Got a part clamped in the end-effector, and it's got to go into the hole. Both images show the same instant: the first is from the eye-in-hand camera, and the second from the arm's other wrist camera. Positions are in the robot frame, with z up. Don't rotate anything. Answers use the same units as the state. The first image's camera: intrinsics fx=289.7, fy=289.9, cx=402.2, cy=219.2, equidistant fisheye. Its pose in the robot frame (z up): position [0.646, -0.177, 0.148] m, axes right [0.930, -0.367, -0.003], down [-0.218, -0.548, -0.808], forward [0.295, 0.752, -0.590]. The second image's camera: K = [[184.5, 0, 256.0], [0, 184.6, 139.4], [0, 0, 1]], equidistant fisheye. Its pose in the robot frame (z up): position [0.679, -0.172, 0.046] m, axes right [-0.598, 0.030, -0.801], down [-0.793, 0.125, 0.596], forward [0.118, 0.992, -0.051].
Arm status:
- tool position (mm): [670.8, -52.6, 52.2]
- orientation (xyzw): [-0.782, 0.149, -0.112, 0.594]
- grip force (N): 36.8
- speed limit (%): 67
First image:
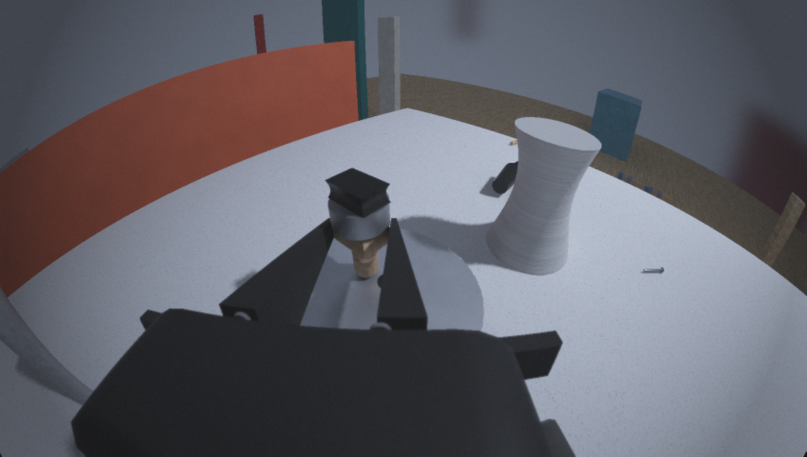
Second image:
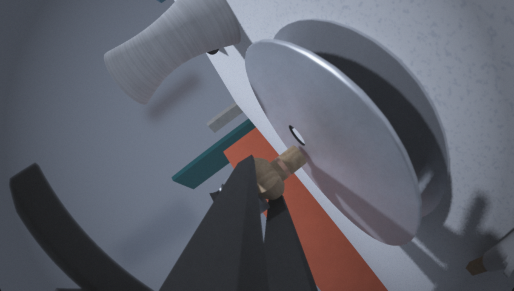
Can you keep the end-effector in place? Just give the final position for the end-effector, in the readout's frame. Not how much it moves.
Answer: [670.8, -52.6, 52.2]
